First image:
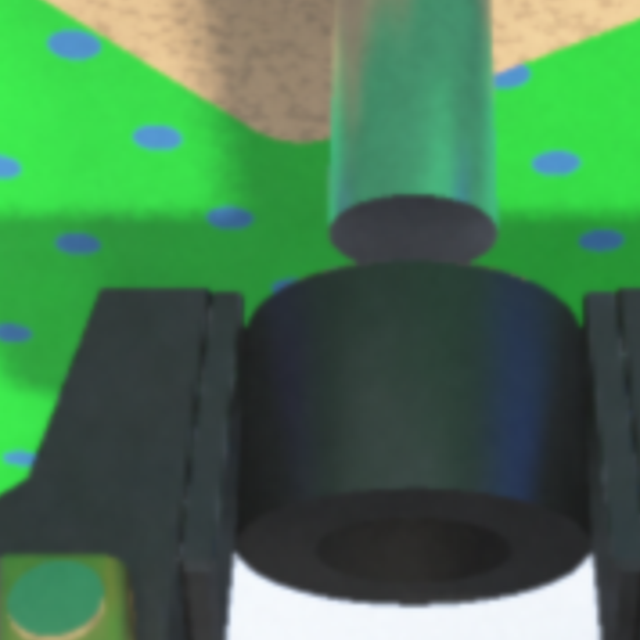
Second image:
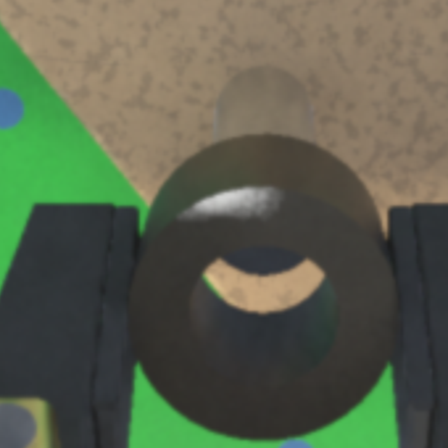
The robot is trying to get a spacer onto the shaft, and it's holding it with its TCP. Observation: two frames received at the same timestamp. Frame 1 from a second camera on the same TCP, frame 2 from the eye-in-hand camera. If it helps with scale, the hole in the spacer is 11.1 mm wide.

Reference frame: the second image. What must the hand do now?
It's lined up and straight, so slide it straight on.
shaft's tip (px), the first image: (413, 234)
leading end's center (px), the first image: (413, 332)
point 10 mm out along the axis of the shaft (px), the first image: (413, 386)
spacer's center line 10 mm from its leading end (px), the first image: (413, 493)
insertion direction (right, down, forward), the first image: [0.00, -0.83, 0.56]
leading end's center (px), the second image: (263, 248)
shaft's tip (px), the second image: (263, 219)
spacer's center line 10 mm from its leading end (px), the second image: (263, 298)
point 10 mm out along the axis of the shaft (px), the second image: (263, 263)
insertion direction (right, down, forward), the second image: [0.00, -0.21, 0.98]
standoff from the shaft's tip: 6.6 mm
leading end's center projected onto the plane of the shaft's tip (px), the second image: (263, 220)
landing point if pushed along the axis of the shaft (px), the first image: (413, 233)

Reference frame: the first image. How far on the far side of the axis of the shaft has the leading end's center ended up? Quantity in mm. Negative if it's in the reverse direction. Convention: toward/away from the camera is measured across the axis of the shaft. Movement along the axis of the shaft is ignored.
-0.1
